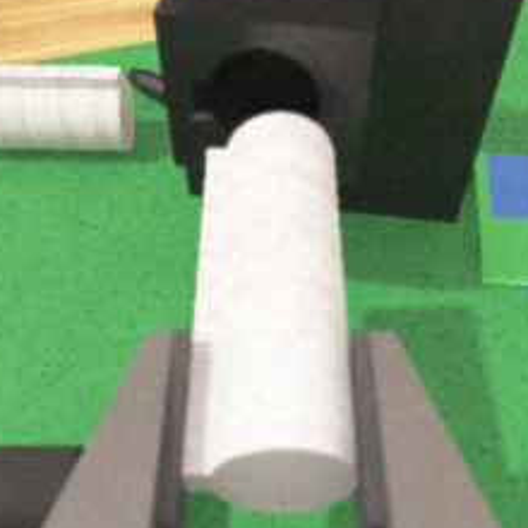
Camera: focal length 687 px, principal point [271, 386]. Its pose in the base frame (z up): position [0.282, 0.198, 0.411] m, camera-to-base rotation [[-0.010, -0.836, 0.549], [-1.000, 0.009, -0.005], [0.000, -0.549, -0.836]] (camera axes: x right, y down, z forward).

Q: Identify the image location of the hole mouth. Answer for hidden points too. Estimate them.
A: [263, 107]
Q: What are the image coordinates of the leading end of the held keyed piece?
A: [279, 160]
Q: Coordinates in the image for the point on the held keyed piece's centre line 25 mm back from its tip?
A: [280, 251]
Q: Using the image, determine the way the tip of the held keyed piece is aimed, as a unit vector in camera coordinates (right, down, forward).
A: [0.00, -0.83, 0.55]
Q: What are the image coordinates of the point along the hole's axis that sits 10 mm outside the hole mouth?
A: [255, 138]
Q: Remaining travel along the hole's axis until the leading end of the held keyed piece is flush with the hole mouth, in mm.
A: 9.6 mm
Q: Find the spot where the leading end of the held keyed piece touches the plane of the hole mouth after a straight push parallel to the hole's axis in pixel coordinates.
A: [286, 130]
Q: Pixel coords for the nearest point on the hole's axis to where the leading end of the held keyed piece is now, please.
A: [255, 136]
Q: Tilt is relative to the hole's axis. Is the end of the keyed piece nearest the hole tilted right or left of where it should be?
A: left
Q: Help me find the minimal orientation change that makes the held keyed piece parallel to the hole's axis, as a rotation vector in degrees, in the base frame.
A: [0, 0, -9]
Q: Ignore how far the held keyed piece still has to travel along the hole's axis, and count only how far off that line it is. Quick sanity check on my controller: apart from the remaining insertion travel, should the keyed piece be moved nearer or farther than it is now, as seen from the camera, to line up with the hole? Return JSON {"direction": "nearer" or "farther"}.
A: {"direction": "nearer"}
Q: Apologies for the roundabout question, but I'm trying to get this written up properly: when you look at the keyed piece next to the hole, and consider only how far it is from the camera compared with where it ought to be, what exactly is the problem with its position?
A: It's too far from the camera
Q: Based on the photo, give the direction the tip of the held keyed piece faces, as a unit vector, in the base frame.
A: [1.00, -0.01, 0.00]
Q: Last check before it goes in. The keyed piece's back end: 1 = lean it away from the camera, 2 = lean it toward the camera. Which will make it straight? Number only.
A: 1
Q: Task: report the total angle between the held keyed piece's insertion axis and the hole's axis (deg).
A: 9
